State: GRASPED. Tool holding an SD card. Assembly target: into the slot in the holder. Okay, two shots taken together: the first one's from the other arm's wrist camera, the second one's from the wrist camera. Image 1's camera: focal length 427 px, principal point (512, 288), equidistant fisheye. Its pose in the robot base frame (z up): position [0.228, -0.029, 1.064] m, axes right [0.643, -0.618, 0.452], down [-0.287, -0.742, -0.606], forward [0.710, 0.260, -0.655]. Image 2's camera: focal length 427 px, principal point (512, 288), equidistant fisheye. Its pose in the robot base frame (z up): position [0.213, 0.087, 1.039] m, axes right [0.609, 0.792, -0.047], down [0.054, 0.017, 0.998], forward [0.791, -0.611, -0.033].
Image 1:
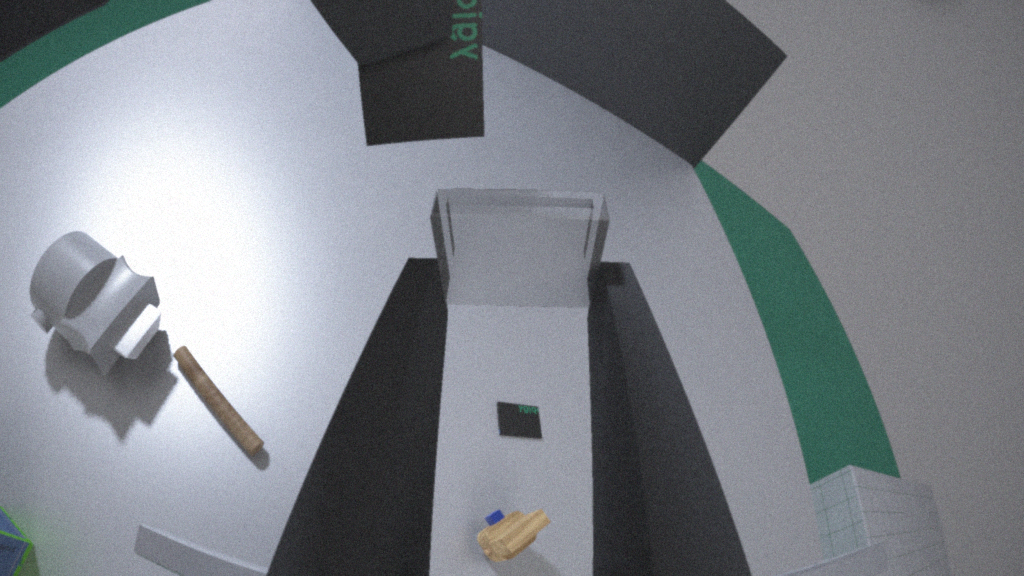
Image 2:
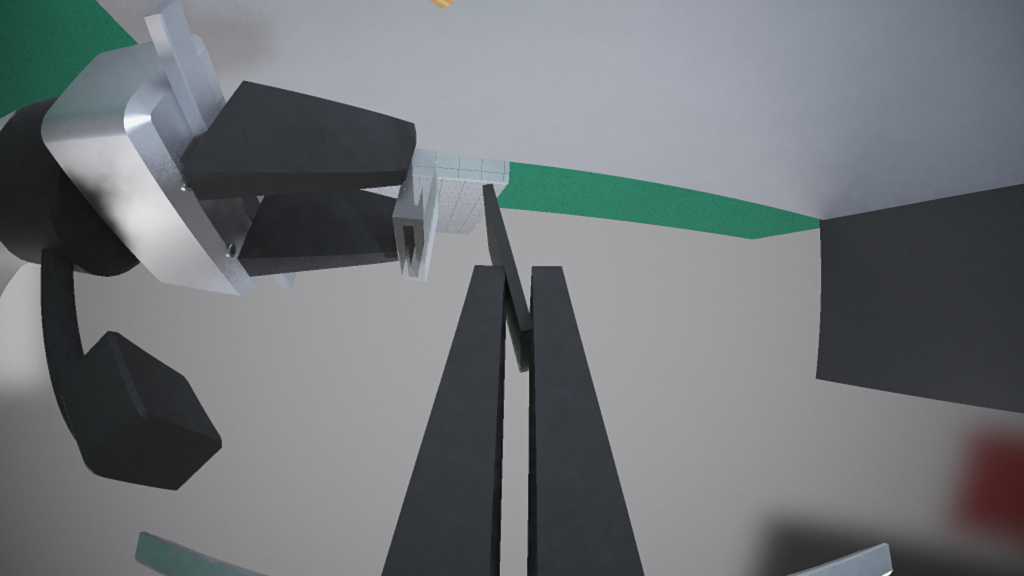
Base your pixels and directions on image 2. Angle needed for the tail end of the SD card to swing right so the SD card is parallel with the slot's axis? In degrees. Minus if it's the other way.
-16.2
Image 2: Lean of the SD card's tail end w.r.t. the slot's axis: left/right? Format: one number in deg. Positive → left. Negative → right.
-16.2
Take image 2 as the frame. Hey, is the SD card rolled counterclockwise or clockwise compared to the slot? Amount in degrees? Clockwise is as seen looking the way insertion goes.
counterclockwise, 8.8°
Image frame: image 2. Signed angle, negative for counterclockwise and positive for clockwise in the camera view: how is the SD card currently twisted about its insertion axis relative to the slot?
-8.8°
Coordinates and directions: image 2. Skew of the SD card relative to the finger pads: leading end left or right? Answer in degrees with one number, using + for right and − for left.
-14.5
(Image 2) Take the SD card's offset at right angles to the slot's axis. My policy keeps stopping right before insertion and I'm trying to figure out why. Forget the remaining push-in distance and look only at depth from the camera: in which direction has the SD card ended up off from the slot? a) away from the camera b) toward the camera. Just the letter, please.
b
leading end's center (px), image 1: (425, 139)
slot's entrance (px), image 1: (520, 201)
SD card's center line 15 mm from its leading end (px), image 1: (420, 67)
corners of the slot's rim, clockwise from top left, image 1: (448, 195), (592, 198), (594, 208), (445, 205)
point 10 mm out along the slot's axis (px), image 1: (521, 150)
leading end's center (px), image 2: (490, 219)
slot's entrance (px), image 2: (410, 253)
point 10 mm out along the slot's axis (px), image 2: (404, 287)
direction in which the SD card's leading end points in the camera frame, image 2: [-0.23, -0.86, 0.45]
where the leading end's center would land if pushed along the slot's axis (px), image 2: (490, 216)
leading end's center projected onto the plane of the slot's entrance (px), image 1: (425, 143)
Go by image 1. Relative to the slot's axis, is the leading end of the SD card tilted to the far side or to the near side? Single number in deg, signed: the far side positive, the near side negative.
-16.2
